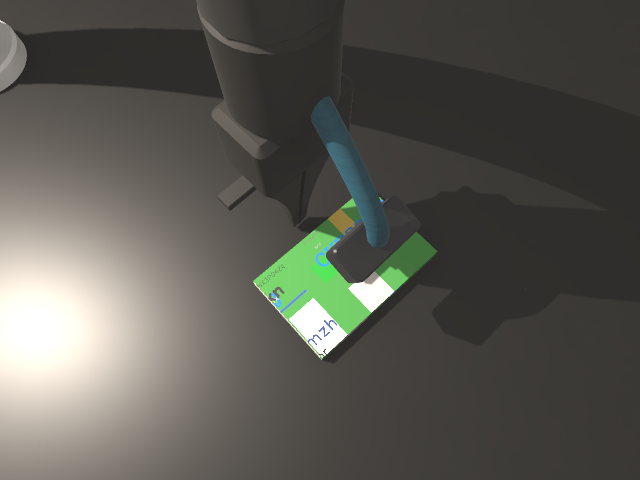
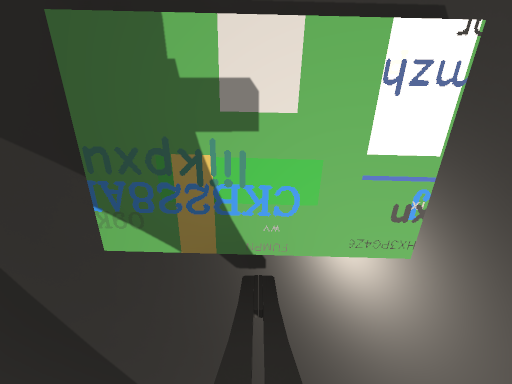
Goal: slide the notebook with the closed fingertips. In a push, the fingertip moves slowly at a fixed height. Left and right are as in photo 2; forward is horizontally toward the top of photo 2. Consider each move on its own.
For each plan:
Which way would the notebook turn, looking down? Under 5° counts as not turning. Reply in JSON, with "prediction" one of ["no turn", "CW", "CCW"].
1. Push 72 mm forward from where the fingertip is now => {"prediction": "no turn"}
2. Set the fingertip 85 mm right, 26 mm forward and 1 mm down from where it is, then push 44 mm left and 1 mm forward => {"prediction": "CW"}
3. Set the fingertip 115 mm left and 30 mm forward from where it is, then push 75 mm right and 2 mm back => {"prediction": "CCW"}
